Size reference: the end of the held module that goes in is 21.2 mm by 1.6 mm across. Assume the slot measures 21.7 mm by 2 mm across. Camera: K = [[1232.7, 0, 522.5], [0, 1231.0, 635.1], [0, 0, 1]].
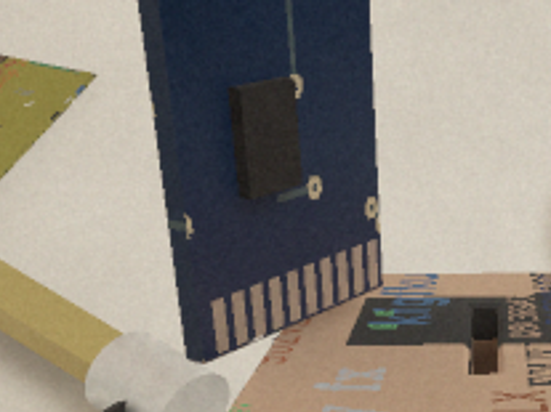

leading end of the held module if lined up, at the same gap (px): (483, 322)
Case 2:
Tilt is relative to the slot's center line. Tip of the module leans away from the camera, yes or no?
Yes
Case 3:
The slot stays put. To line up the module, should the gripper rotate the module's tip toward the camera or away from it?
Rotate the tip 5° toward the camera.
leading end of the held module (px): (292, 321)
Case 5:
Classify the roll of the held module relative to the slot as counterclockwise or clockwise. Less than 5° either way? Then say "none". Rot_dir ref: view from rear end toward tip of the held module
clockwise
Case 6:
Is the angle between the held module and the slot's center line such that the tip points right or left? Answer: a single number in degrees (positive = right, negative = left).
-1
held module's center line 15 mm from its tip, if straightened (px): (272, 102)
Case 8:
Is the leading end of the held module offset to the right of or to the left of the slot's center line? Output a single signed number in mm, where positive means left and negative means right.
14.0
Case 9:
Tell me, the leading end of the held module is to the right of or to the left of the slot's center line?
left
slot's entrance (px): (483, 334)
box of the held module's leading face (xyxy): [186, 284, 382, 365]
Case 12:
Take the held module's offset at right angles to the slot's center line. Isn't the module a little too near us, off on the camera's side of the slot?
No
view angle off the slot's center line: 77°
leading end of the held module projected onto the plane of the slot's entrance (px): (294, 333)
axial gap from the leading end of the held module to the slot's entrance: 0.9 mm
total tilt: 5°
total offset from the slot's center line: 14.2 mm
